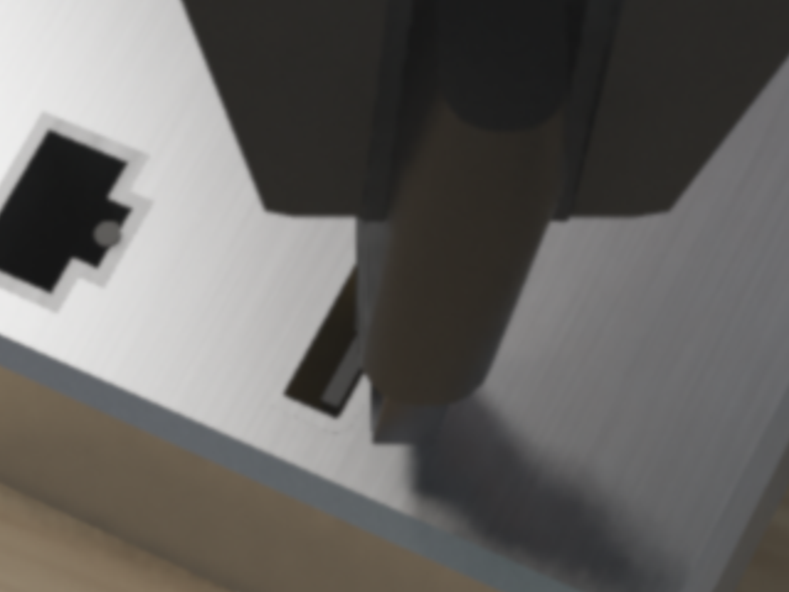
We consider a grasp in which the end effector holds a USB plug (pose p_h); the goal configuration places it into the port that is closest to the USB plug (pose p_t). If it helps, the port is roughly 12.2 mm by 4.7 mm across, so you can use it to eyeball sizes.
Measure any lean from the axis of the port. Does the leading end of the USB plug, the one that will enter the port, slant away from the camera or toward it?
away

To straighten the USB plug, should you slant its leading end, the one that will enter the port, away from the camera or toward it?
toward

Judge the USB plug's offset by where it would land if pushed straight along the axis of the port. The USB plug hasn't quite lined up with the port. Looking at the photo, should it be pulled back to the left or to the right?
It should be pulled back to the left.

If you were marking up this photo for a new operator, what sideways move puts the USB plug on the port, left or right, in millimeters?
Left, 3.6 mm

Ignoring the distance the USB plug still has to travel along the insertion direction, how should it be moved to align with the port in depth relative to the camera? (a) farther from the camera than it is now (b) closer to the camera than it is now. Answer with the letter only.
a

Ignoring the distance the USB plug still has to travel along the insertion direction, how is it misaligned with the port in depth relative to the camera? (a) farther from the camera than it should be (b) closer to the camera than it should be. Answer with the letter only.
b

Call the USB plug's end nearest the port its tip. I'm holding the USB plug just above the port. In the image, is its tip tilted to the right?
No

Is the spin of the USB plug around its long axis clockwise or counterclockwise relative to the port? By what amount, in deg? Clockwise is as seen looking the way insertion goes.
28° counterclockwise

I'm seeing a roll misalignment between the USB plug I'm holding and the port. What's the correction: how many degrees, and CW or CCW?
28° CW

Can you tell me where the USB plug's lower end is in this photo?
(401, 364)

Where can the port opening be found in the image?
(348, 338)

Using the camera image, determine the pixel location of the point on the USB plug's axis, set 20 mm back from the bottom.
(439, 232)

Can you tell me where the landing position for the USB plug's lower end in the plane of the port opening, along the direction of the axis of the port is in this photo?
(403, 401)

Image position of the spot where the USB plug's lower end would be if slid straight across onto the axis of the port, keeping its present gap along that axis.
(344, 299)
